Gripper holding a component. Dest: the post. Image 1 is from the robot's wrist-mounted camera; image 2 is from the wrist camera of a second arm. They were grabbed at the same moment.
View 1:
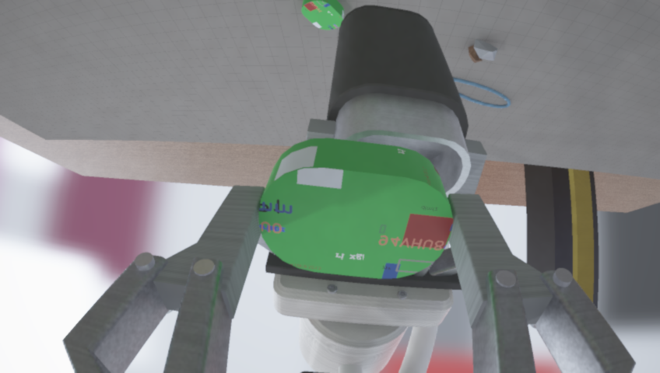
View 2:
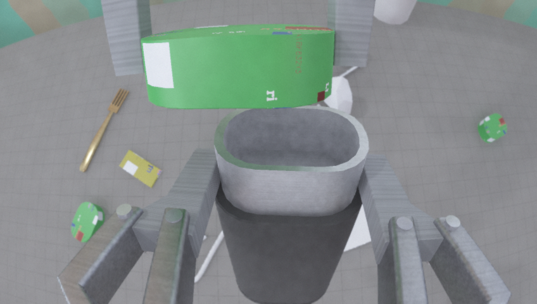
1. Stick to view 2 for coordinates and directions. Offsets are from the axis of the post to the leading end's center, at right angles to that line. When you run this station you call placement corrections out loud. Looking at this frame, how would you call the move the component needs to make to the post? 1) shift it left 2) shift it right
2
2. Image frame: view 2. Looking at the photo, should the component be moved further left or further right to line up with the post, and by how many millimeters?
Further right, 15.5 mm
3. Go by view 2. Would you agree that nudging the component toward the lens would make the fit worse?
No
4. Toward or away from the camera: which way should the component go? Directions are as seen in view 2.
Toward the camera
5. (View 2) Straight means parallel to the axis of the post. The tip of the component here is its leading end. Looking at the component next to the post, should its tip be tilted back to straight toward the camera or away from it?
Its tip should be tilted back away from the camera.
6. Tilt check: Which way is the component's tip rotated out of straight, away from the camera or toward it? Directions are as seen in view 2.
The tip is rotated 14° toward the camera.
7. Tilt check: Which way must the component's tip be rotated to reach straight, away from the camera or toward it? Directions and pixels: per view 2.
The tip must be rotated 14° away from the camera.
